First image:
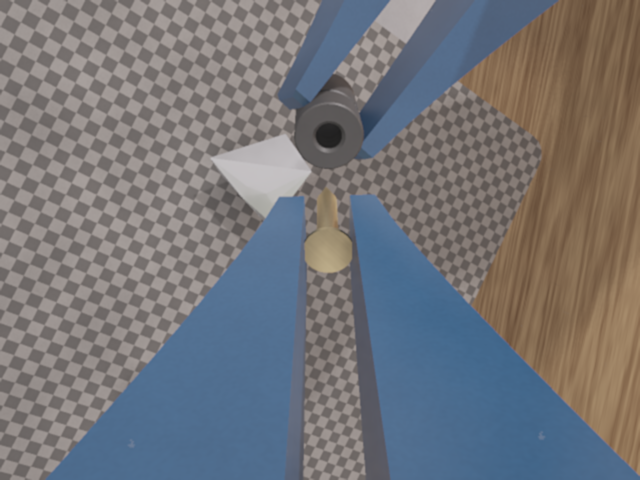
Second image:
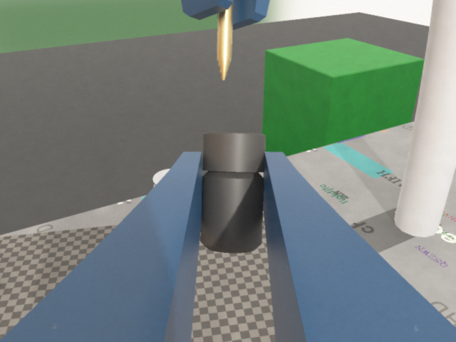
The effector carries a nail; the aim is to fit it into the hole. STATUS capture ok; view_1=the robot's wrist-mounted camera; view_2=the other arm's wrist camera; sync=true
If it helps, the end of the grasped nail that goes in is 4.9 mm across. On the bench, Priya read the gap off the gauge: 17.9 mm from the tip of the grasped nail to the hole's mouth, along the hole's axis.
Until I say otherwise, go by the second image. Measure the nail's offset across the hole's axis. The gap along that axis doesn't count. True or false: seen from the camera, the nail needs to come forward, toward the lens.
True
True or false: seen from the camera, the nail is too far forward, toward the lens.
False
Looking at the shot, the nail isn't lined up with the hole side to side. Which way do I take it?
Right
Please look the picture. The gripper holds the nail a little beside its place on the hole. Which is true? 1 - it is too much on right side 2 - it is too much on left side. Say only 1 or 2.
2
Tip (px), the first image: (326, 188)
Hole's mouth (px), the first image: (328, 137)
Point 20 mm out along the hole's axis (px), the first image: (331, 164)
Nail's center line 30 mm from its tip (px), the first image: (328, 248)
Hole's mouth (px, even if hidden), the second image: (234, 134)
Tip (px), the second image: (223, 80)
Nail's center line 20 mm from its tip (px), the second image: (225, 19)
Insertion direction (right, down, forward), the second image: [-0.03, 1.00, 0.02]
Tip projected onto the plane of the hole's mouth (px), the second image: (221, 135)
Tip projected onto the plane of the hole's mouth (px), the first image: (324, 162)
